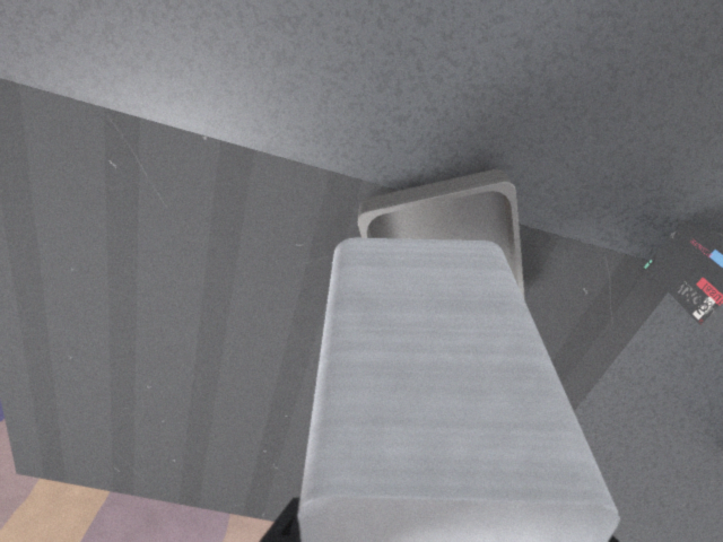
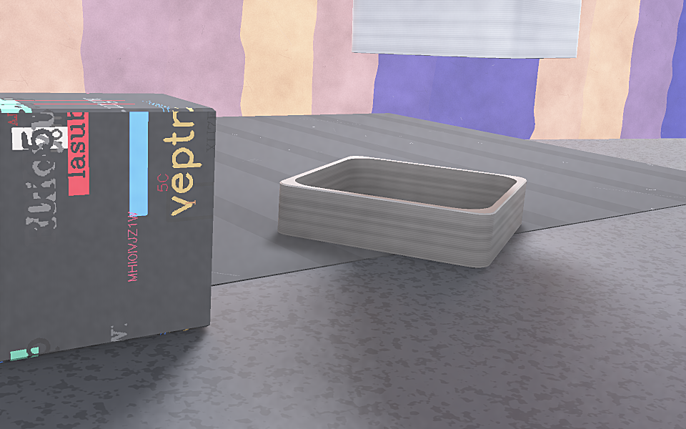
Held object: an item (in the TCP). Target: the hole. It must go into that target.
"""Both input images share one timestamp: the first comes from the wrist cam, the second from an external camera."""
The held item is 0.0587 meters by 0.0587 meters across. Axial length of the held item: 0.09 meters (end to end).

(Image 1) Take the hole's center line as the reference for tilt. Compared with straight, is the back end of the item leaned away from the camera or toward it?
Away from the camera
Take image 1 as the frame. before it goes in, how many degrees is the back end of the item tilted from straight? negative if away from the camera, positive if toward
-2.6°
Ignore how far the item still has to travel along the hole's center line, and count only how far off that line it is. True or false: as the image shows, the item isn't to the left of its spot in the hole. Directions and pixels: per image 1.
False
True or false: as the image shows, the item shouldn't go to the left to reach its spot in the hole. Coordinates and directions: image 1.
True
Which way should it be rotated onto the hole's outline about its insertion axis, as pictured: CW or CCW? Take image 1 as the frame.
CCW
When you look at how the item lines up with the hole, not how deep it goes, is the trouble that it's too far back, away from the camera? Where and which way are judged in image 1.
No
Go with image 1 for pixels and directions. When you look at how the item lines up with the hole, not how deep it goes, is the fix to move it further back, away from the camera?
Yes
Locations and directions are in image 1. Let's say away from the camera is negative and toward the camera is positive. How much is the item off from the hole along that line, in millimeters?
+10.1 mm
